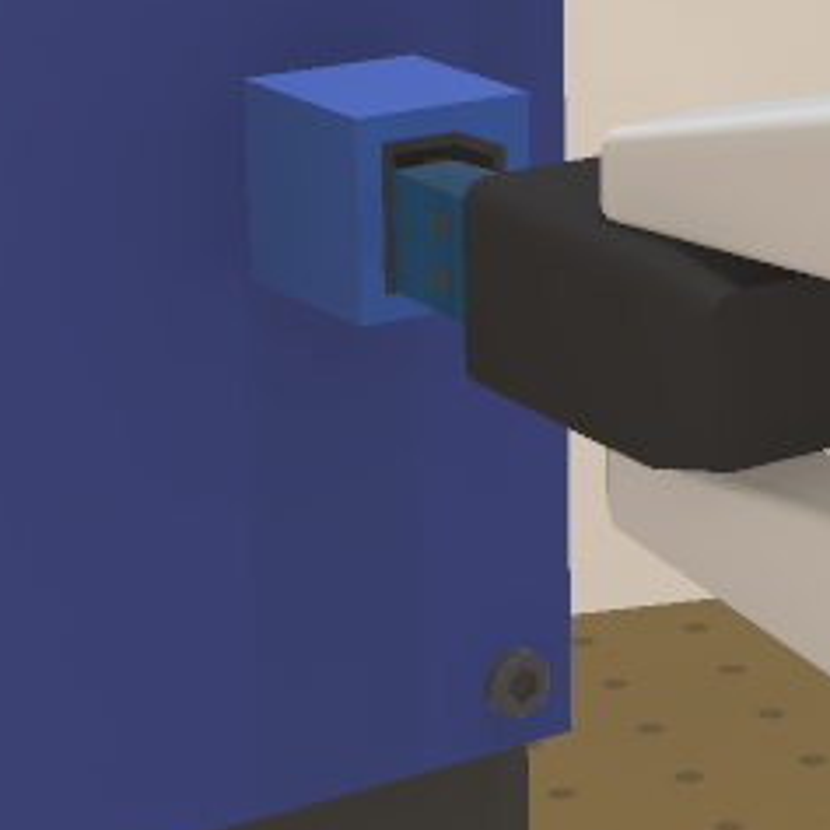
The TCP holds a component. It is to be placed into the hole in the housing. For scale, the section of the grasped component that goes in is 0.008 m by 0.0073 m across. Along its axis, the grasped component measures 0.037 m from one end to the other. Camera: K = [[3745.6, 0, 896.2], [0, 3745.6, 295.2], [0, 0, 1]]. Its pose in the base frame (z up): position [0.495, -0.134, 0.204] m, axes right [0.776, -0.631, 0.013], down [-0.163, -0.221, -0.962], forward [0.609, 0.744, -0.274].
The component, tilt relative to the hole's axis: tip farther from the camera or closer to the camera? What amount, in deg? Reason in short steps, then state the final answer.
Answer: If it were straight, the component would be seen about 35° from end-on
It's seen about 35° from end-on
Its rear end leans 35 - 35 = 0°
=> 0°
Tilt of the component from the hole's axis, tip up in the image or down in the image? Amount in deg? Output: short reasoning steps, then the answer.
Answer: Tip at (442, 221)
30 mm back along its center line: (715, 339)
If it were straight, that would be at (723, 328)
The difference has a component of 13.3 px down in the image
At about 17.33 px/mm, that's 13.3 / 17.33 = 0.8 mm
Its rear end leans asin(0.8 / 30) = 2° that way, so its tip points up in the image
=> 2° up
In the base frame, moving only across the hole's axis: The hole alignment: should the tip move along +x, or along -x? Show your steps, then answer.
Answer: Move down in the image ≈ -0.9 mm, along [-0.44, 0.00, -0.90]
Move farther from the camera ≈ 2.4 mm, along [0.90, 0.00, -0.44]
x: -0.9 × -0.44 + 2.4 × 0.9 = 2.6 mm
=> +x
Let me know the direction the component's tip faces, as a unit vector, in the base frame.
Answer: [0.02, 1.00, 0.02]
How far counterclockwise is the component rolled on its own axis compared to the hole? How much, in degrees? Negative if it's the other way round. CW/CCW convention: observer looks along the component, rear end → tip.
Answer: 1
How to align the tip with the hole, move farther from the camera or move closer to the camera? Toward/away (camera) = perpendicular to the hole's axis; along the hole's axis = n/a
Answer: Farther
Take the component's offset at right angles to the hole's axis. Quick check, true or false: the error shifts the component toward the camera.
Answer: True
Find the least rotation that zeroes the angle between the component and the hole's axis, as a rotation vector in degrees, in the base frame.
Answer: [-1, 0, 1]
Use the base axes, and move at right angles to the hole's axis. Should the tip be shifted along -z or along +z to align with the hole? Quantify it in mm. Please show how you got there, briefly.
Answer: Move down in the image ≈ -0.9 mm, along [-0.44, 0.00, -0.90]
Move farther from the camera ≈ 2.4 mm, along [0.90, 0.00, -0.44]
z: -0.9 × -0.9 + 2.4 × -0.44 = -0.2 mm
=> 0.2 mm -z
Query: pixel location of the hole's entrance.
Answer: (445, 208)
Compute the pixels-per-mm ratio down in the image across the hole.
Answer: 15.4
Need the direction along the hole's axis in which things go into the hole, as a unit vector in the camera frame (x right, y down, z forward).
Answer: [-0.63, -0.22, 0.74]
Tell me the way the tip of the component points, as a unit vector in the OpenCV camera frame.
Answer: [-0.62, -0.24, 0.75]
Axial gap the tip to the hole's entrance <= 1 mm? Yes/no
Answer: No
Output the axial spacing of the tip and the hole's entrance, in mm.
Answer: 3.7
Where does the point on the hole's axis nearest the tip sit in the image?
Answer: (476, 220)
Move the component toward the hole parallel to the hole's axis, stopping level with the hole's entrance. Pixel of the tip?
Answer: (411, 209)
